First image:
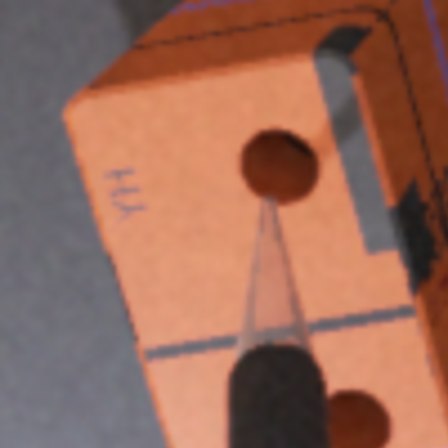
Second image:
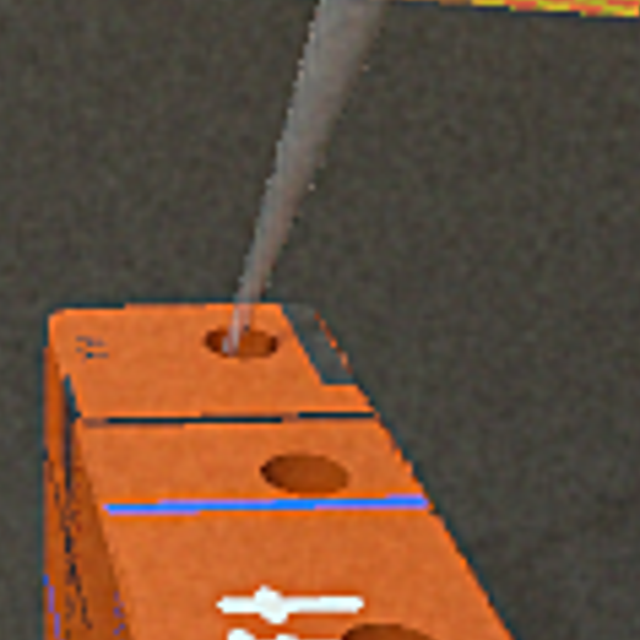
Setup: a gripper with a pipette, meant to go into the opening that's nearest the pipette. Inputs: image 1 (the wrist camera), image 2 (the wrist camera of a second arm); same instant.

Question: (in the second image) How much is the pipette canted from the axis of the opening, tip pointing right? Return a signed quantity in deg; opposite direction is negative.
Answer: -15
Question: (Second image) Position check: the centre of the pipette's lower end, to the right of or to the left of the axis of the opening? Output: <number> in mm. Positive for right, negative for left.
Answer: -1.2
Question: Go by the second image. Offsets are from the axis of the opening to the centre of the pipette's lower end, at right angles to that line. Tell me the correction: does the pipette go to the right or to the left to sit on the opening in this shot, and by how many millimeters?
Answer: To the right, 1.2 millimeters
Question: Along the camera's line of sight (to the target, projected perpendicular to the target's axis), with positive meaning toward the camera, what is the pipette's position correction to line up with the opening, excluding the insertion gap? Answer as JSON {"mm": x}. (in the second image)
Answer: {"mm": -3.6}
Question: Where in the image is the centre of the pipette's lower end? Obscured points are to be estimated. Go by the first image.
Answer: (268, 203)
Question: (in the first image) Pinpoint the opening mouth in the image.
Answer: (279, 167)
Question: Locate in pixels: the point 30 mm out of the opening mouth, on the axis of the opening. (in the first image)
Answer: (195, 270)
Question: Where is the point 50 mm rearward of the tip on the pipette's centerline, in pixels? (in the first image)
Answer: (277, 406)
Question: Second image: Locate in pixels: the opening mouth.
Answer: (241, 343)
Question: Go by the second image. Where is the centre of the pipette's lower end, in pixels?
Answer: (229, 352)
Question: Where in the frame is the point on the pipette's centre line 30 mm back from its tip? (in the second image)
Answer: (323, 92)
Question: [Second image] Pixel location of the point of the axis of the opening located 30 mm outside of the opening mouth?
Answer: (254, 73)
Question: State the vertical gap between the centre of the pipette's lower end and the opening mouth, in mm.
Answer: 0.6 mm
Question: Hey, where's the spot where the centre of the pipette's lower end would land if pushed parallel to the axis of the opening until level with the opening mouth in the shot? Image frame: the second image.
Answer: (228, 357)
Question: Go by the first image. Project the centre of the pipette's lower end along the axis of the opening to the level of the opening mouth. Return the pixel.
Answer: (269, 201)
